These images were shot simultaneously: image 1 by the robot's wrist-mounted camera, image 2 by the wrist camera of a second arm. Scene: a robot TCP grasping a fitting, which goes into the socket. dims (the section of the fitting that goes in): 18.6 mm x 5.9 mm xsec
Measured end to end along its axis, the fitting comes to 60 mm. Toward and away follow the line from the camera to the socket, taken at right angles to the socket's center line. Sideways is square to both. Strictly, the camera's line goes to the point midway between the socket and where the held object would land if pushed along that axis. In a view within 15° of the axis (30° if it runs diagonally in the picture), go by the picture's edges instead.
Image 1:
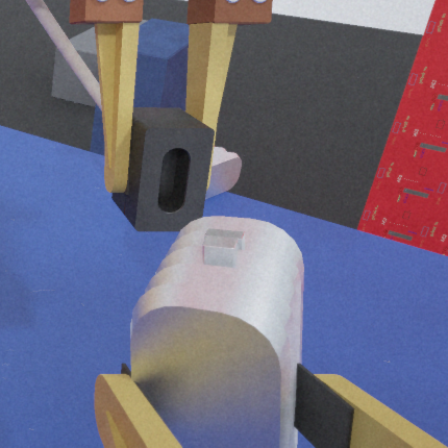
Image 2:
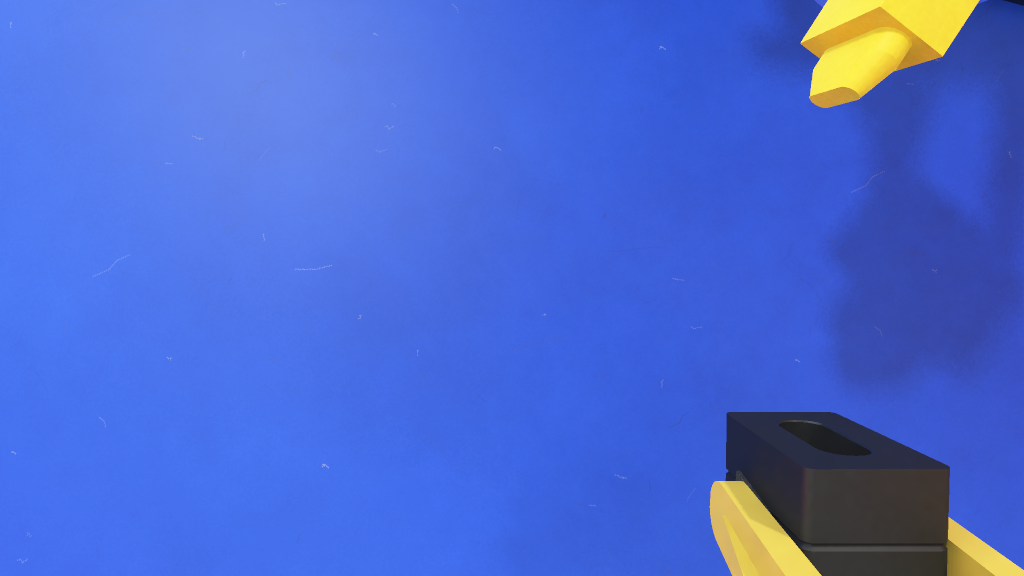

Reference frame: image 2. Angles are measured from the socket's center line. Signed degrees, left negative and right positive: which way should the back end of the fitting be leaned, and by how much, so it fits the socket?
-28.9°
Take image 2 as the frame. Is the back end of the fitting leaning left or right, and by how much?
Right, 28.9°
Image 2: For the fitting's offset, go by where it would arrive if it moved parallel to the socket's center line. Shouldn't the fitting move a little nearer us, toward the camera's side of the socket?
Yes
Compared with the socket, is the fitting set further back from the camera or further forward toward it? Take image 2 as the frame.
Further back
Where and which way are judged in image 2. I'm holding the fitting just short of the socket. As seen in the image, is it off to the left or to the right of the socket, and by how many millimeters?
To the right, 0.8 mm
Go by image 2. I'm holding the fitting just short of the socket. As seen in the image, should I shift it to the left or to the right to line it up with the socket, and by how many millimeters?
To the left, 0.8 mm
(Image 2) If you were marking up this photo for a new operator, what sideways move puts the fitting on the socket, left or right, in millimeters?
Left, 0.8 mm
